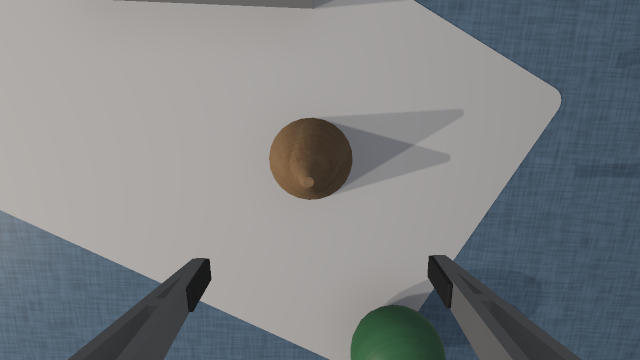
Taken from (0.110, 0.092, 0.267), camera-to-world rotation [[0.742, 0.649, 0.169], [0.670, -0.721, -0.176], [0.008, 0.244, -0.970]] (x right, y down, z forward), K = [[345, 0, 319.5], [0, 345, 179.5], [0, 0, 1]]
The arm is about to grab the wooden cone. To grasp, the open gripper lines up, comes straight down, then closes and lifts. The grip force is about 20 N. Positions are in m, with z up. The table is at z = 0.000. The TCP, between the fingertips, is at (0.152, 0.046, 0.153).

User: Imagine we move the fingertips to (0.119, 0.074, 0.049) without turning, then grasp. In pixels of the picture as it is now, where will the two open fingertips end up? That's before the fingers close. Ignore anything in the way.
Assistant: (246, 124) and (372, 122)

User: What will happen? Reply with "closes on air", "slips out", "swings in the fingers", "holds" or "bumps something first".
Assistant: closes on air

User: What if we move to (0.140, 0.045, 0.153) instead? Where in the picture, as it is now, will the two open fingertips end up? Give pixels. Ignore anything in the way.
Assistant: (183, 251) and (403, 248)

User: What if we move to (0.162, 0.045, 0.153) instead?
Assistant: (229, 288) and (442, 285)
